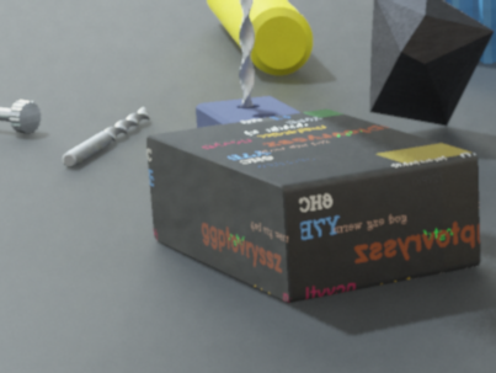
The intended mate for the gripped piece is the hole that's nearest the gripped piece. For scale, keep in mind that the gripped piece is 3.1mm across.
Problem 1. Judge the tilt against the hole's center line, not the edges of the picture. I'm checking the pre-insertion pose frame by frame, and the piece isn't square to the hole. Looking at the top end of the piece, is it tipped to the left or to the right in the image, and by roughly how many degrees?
To the right, about 3°
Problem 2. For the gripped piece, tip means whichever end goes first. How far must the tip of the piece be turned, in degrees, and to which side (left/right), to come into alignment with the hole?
3 degrees, right
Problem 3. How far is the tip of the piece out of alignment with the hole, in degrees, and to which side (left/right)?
3 degrees, left
